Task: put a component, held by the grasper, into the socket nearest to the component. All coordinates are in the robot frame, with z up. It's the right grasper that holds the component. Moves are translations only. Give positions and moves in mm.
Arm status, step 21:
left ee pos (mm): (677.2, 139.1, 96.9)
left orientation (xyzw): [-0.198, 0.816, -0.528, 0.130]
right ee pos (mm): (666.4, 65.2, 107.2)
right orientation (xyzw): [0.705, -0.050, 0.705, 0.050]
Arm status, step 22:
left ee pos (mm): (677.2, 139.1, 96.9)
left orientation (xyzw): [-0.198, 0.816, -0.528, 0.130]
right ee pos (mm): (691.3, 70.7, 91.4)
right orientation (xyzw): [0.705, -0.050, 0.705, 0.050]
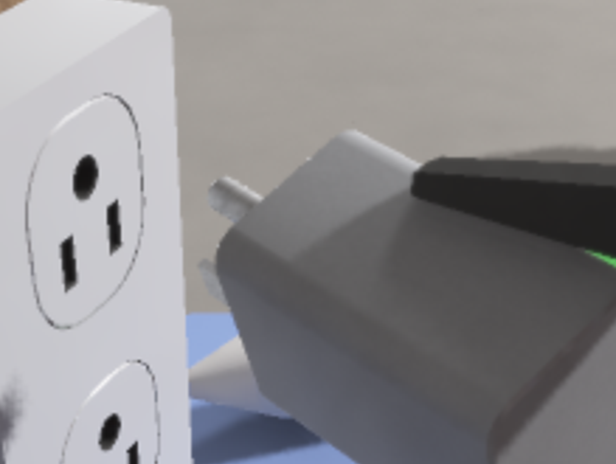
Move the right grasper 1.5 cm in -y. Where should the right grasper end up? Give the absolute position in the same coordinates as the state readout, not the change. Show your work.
Now at (691.3, 70.7, 91.4)
Move by (0.0, -15.0, 0.0)
x: 691.3 + 0.0 = 691.3
y: 70.7 - 15.0 = 55.7
z: 91.4 + 0.0 = 91.4
Final answer: (691.3, 55.7, 91.4)
